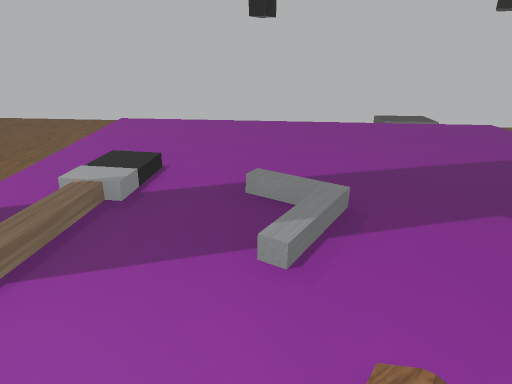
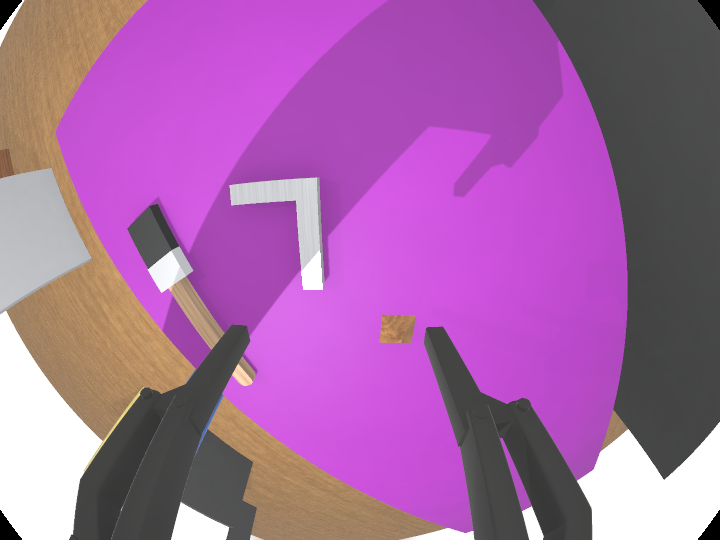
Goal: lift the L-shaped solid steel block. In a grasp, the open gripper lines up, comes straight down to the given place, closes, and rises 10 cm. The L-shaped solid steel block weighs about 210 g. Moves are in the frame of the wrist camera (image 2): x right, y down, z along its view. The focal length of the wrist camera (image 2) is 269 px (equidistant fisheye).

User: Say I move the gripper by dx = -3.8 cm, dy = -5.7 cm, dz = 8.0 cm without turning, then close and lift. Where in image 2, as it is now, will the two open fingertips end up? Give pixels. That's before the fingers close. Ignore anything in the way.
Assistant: (245, 234) and (346, 231)

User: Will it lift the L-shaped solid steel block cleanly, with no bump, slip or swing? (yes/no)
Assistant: yes
